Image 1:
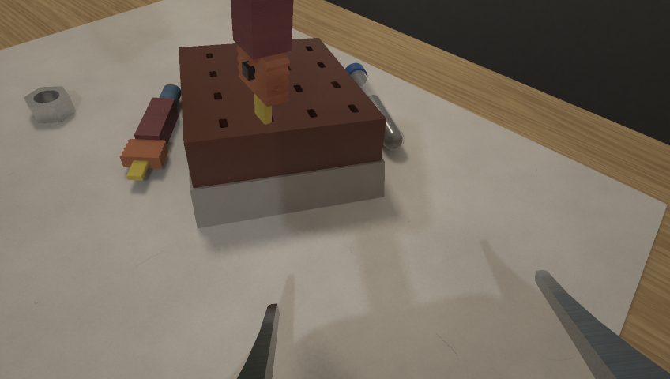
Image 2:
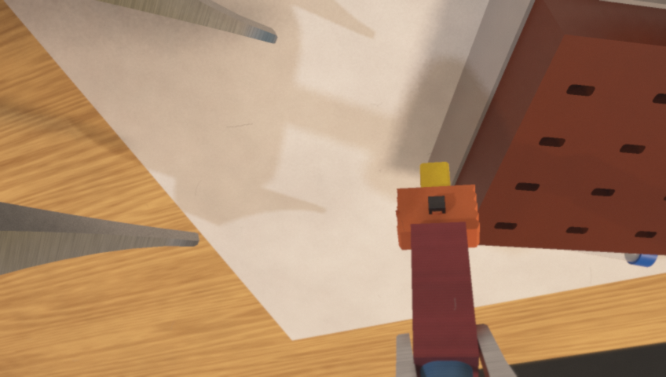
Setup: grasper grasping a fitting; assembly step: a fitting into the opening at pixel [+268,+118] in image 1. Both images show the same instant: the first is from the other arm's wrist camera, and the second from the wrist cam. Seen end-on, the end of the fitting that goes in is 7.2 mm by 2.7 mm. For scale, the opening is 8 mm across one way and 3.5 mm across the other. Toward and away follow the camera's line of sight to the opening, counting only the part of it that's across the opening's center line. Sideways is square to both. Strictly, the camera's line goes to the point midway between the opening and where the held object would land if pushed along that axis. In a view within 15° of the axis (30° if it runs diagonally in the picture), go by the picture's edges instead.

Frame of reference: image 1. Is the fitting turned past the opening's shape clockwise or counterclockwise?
counterclockwise
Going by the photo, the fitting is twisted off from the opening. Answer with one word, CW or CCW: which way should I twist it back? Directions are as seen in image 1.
CW
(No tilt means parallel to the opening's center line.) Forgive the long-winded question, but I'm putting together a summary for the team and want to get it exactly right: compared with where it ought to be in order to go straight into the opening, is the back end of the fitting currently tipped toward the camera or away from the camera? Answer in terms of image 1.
Toward
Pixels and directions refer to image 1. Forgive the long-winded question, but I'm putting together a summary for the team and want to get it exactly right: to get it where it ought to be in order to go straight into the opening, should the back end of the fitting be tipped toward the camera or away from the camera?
Away
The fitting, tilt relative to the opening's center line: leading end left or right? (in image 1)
Left
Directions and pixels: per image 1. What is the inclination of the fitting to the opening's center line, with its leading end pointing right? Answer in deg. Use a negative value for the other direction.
-3
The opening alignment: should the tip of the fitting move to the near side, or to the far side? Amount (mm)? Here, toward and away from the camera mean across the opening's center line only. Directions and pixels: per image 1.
Far side, 44.9 mm
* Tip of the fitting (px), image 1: (263, 117)
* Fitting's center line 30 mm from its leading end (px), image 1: (261, 24)
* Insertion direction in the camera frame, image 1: [-0.03, 0.79, 0.61]
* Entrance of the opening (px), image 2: (552, 142)
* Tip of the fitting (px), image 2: (434, 166)
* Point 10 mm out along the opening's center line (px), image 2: (563, 164)
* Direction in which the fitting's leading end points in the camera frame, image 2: [0.07, -0.72, 0.69]
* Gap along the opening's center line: 23.9 mm
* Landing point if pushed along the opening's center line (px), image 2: (418, 107)
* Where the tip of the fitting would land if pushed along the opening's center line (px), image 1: (267, 179)
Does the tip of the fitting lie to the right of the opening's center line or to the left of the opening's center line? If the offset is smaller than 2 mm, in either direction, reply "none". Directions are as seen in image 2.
Left
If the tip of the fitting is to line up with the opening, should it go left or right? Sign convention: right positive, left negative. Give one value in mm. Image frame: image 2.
31.4
